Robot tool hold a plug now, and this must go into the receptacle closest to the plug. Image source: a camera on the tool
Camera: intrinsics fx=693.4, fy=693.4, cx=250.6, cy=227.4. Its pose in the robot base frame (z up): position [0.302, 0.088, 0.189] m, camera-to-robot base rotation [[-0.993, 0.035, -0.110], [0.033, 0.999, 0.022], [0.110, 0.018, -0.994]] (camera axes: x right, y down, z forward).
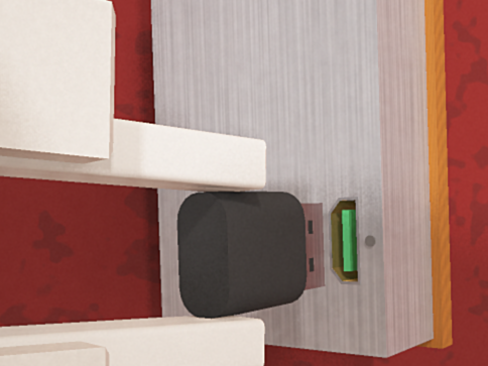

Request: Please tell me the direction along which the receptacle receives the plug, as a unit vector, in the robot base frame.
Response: [-0.69, 0.00, -0.72]
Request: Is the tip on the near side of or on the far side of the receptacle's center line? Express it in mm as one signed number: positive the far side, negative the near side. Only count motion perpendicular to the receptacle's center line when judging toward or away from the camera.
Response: 0
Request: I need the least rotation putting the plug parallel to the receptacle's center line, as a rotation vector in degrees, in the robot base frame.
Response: [0, 0, 0]
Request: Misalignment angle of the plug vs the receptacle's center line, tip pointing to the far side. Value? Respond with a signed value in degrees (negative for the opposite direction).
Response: 0
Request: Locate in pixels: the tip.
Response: x=313, y=244
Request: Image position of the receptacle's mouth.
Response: x=344, y=240
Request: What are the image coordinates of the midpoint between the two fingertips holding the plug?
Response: x=241, y=253
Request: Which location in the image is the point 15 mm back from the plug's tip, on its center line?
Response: x=260, y=249
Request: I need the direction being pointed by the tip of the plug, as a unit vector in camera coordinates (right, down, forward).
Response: [0.60, -0.03, 0.80]
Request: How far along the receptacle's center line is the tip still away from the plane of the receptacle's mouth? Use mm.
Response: 11 mm
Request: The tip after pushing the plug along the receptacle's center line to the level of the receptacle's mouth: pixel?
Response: x=344, y=241
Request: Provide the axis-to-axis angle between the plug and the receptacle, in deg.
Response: 0°
